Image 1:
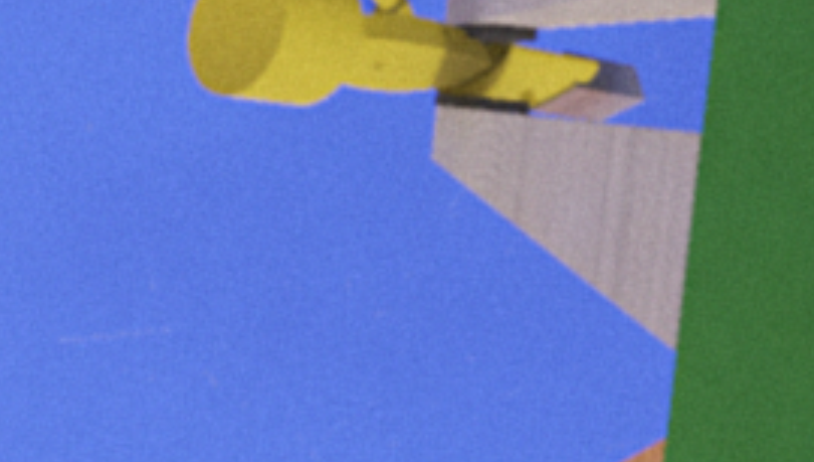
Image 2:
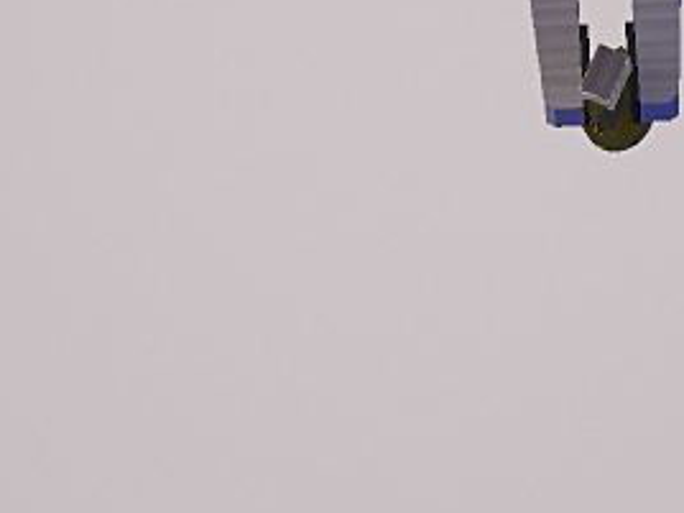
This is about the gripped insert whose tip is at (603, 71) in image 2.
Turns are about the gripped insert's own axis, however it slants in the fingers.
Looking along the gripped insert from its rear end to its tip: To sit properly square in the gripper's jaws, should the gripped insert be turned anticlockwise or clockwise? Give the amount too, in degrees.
clockwise, 27°

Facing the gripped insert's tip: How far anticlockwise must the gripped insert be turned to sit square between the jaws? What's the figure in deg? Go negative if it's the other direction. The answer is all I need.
+27

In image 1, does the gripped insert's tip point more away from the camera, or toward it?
away

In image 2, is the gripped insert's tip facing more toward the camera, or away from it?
toward

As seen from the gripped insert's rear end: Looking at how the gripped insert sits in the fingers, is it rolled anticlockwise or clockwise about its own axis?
anticlockwise
